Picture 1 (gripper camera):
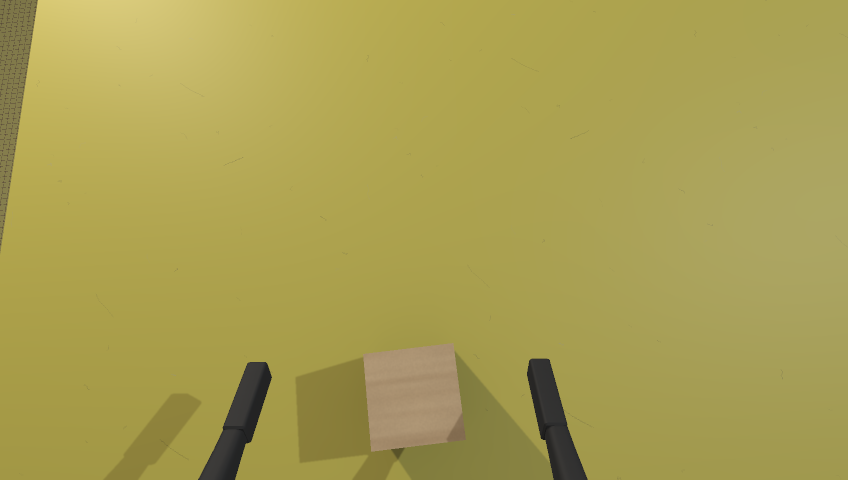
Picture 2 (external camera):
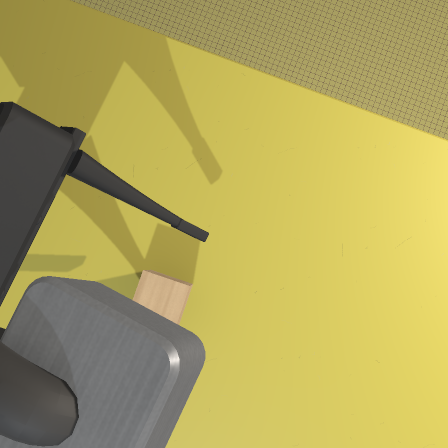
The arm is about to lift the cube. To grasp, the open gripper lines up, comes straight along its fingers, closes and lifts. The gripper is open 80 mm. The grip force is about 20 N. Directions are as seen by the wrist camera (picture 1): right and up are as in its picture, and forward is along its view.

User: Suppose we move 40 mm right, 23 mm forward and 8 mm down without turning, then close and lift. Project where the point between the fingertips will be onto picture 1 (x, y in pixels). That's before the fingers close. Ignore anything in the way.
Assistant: [512, 373]

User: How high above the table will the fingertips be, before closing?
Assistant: 15 mm

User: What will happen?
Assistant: A finger hits the cube on the way in.

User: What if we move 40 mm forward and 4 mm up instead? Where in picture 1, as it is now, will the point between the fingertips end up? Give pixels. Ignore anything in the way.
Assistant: [404, 330]

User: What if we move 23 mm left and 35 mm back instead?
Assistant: [292, 410]
